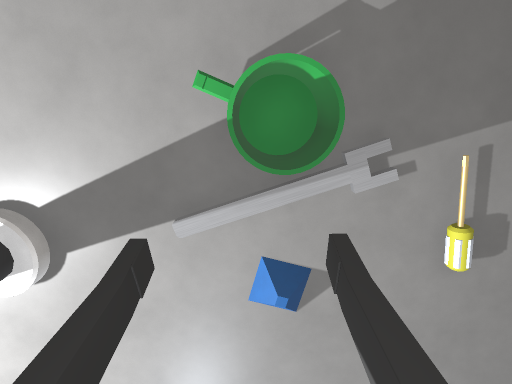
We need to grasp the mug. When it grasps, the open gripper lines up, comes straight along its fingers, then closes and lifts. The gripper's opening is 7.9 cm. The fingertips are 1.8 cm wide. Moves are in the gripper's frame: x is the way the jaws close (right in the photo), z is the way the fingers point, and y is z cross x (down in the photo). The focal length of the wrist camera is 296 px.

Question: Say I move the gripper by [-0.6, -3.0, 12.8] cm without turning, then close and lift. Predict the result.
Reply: It's held firmly, and lifts cleanly.

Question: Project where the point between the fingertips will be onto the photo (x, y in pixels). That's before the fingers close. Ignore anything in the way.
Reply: [237, 111]

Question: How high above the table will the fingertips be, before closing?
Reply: 4.1 cm

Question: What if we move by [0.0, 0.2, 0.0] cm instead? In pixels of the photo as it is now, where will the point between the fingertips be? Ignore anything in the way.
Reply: [239, 254]

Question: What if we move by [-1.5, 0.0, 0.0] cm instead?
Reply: [206, 252]

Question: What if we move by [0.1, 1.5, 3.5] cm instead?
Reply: [245, 230]

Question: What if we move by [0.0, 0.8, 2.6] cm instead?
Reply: [242, 229]

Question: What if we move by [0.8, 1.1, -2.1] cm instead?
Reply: [258, 307]

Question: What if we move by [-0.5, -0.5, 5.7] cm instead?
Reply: [235, 182]

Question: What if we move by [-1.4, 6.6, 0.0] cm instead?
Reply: [221, 342]

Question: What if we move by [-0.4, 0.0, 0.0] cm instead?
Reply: [230, 251]
